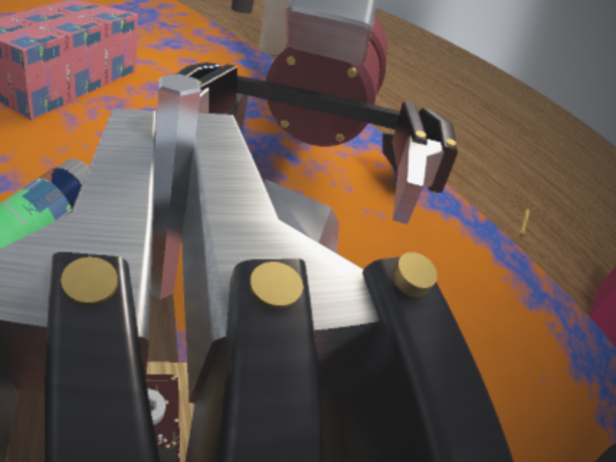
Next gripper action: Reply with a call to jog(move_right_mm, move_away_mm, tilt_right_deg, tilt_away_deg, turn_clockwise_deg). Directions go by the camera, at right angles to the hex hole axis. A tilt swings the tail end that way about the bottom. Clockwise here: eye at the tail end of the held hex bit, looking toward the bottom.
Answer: jog(-0.1, 0.0, 0, 0, 0)
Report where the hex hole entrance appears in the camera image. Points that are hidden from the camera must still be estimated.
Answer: [147, 405]
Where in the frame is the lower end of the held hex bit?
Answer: [159, 287]
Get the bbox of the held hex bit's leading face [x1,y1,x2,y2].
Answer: [146, 276, 173, 299]
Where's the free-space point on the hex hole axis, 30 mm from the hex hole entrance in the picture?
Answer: [150, 378]
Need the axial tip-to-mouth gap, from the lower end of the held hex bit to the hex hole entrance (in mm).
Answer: 82.0
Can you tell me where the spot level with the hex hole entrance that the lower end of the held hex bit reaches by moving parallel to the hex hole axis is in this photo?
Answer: [147, 405]
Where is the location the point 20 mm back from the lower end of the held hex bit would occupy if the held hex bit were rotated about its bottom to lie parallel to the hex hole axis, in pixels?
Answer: [166, 219]
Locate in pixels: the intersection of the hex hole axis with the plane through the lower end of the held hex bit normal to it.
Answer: [159, 287]
